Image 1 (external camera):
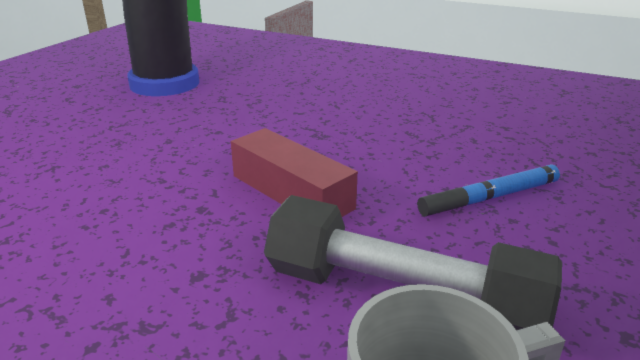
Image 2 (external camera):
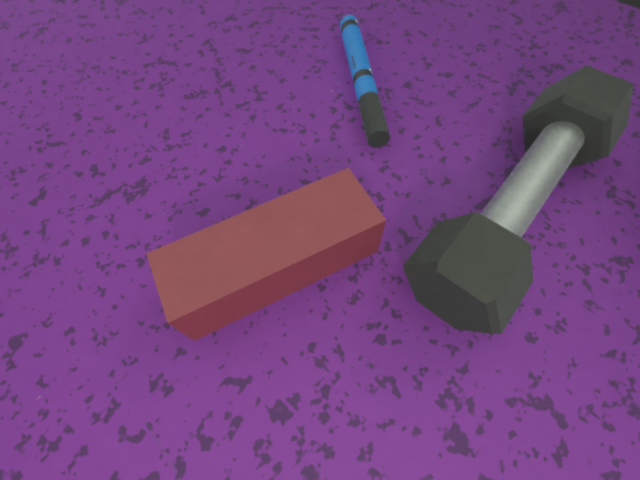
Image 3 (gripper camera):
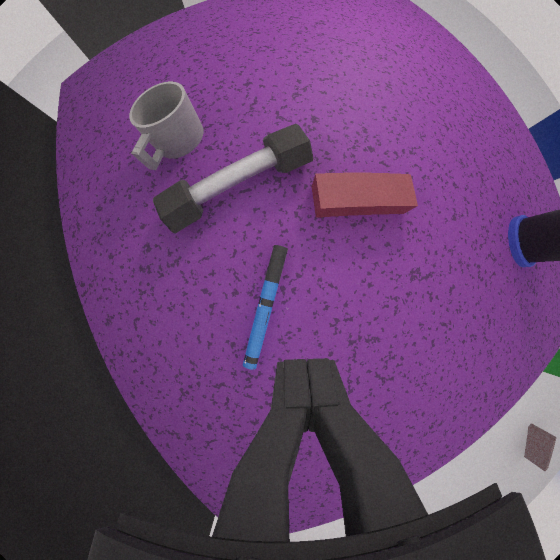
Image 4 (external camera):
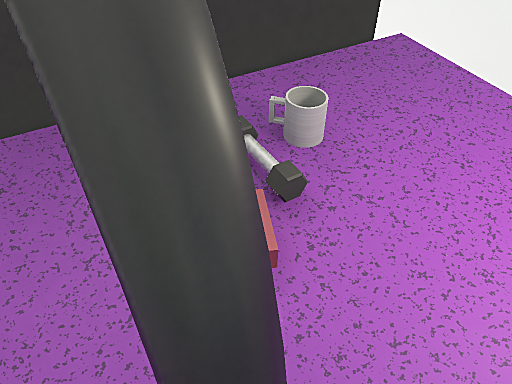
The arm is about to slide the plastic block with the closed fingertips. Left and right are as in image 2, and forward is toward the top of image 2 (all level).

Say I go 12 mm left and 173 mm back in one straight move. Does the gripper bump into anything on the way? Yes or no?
No
